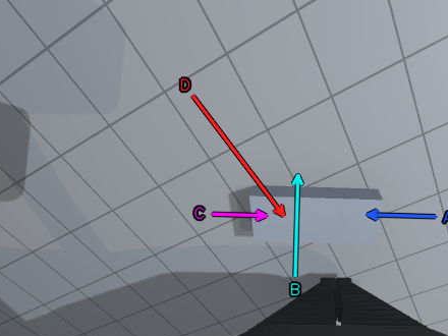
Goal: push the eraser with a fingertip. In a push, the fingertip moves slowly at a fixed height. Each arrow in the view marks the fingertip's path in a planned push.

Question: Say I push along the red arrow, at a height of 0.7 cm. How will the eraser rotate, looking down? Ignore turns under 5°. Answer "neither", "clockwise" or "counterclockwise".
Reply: counterclockwise
